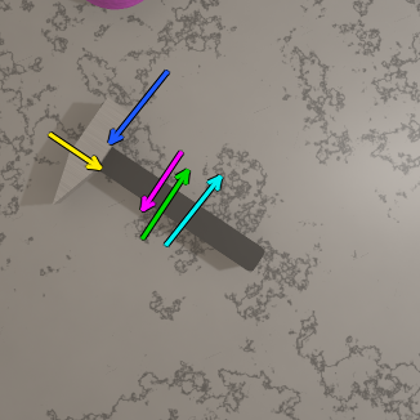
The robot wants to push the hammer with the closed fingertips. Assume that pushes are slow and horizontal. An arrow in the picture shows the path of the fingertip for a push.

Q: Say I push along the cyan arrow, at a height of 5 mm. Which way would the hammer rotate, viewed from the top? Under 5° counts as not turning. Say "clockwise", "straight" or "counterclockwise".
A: counterclockwise
